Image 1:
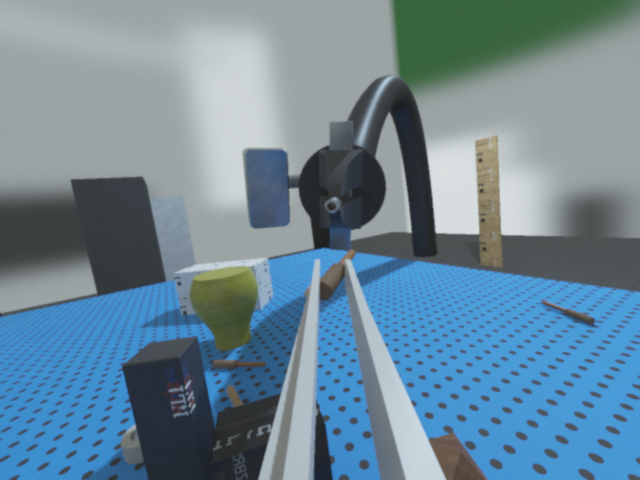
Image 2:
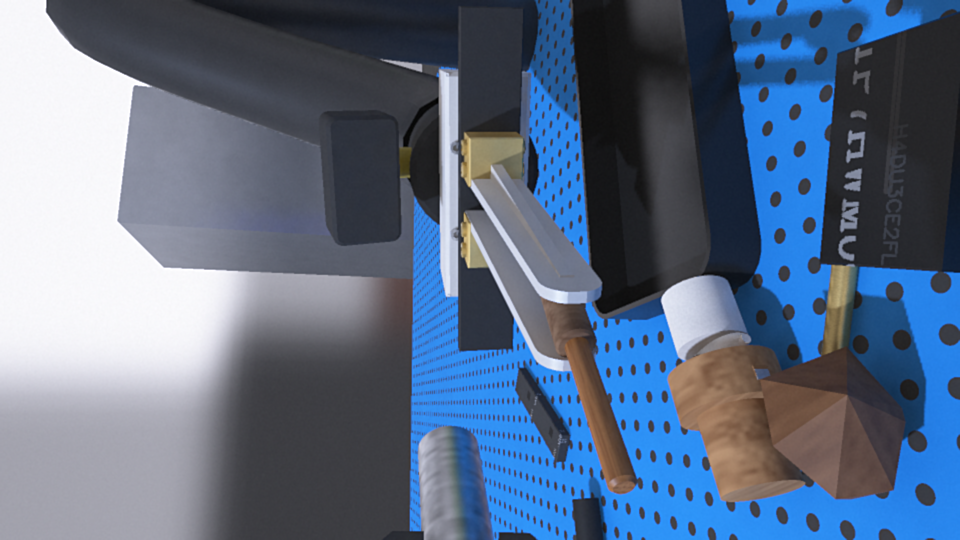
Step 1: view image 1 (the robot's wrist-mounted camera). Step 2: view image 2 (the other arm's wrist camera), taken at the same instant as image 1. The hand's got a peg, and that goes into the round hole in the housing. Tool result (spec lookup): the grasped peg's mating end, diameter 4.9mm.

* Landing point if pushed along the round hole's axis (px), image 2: (629, 500)
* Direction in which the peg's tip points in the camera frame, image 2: [0.11, 0.61, -0.79]
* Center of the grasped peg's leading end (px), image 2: (623, 487)
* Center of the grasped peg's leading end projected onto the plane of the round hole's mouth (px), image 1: (352, 251)
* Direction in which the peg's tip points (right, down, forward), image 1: [0.31, -0.23, 0.92]
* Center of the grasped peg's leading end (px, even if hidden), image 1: (352, 253)

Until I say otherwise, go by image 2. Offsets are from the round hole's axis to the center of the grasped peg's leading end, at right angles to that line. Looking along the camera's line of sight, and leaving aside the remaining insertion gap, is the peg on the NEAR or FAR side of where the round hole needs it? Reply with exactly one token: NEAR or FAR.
FAR

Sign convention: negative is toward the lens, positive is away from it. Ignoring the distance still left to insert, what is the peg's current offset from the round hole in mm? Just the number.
20
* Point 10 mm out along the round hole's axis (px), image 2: (443, 401)

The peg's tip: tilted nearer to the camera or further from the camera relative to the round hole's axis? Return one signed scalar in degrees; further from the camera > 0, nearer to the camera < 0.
10

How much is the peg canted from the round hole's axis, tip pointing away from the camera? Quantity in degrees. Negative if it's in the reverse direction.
10
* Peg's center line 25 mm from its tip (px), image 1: (342, 265)
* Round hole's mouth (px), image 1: (331, 206)
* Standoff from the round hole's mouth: 3 mm

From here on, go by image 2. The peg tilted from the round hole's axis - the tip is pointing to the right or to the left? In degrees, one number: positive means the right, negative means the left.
-3

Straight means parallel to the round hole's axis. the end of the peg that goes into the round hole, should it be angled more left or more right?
right
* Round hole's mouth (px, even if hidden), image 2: (448, 447)
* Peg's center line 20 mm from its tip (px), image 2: (591, 391)
